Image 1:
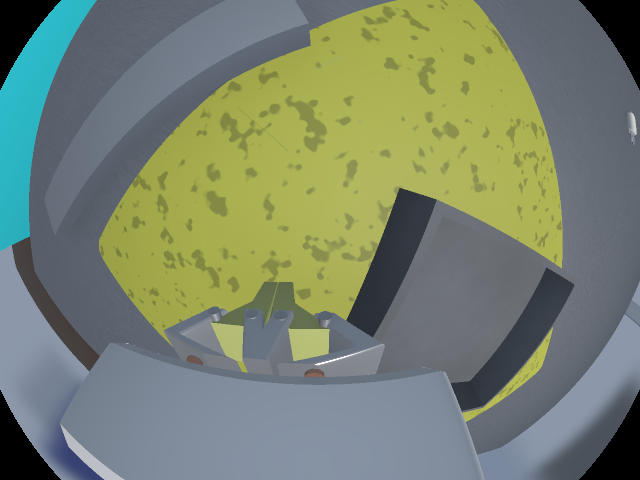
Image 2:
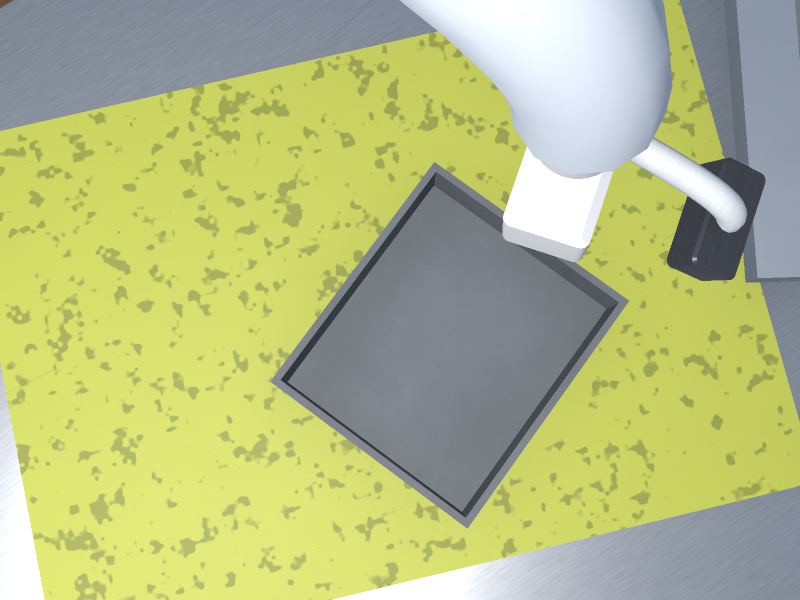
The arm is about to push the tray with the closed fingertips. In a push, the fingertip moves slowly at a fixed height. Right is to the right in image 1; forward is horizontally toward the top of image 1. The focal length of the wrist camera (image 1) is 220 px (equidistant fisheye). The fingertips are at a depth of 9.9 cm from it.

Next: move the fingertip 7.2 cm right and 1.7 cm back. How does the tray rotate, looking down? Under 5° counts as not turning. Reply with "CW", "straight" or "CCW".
straight

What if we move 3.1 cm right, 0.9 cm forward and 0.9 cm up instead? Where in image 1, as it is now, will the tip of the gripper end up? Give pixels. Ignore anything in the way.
[351, 296]

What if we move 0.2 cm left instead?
[277, 302]

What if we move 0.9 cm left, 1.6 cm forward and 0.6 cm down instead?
[260, 266]

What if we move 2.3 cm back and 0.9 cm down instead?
[287, 325]

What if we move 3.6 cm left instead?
[211, 297]

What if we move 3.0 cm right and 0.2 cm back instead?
[344, 306]
